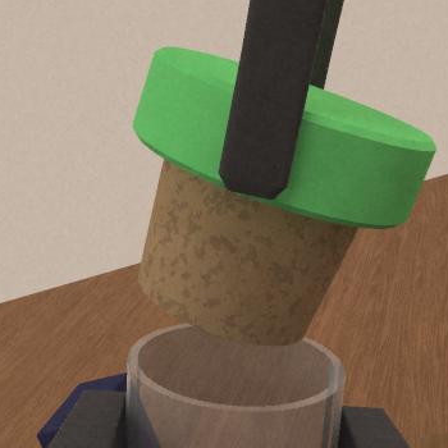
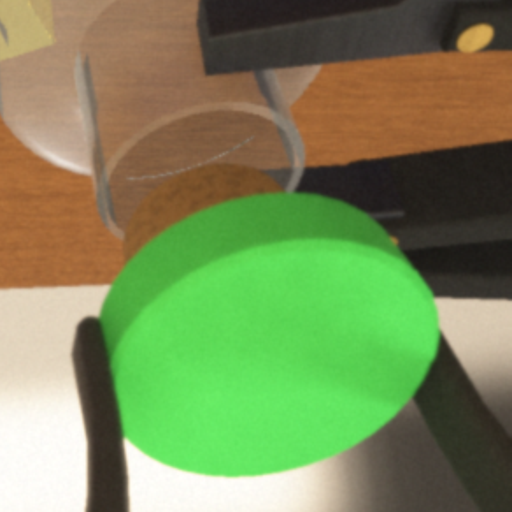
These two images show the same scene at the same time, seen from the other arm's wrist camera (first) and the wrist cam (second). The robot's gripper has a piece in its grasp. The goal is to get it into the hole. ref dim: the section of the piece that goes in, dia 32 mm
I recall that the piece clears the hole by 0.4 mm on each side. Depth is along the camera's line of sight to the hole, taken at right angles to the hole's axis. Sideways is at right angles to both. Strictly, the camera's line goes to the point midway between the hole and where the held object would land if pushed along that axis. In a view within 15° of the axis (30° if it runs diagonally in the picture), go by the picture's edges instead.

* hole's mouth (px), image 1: (235, 361)
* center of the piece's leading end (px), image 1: (222, 301)
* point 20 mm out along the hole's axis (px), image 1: (244, 245)
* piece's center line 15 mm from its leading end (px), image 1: (251, 218)
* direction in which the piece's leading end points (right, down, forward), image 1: [-0.31, 0.91, 0.27]
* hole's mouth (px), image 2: (197, 185)
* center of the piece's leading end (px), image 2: (205, 238)
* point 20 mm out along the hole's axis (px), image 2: (222, 271)
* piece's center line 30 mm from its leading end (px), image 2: (256, 351)
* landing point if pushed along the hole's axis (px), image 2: (194, 197)
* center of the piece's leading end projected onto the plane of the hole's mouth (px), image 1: (218, 359)
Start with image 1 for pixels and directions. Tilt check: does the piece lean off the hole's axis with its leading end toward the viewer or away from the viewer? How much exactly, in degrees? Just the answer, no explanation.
away, 1°
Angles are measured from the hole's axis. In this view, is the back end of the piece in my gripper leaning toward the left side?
No
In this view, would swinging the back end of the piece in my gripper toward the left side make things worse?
No
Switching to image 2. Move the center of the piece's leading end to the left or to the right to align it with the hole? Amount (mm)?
right, 1.1 mm
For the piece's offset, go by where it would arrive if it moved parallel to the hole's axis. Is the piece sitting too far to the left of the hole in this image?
Yes
